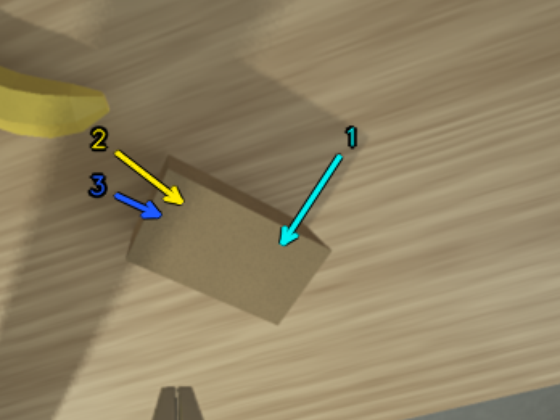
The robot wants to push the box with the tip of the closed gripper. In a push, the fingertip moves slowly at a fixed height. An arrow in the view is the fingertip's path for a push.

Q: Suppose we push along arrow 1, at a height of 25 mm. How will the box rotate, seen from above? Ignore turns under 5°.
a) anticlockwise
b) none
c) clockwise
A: c

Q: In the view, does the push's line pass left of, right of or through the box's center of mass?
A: Right of it

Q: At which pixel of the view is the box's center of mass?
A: (222, 239)

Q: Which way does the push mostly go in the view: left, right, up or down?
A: down

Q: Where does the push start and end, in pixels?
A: From (339, 156) to (283, 242)
